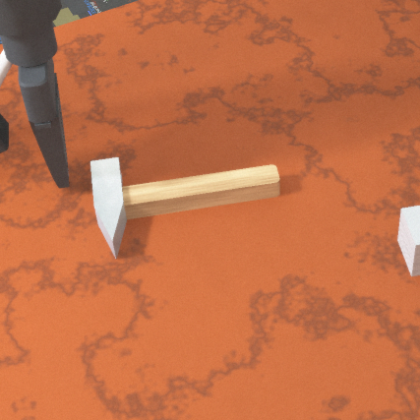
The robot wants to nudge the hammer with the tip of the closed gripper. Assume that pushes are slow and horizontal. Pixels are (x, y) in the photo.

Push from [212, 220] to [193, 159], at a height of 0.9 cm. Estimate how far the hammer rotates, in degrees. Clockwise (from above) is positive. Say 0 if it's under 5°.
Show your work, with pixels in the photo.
In the photo, it goes mostly up.
The center of mass is at [117, 199].
The push's line passes right of the center of mass.
Pushing up, right of the center of mass, turns it counterclockwise.
Answer: -41
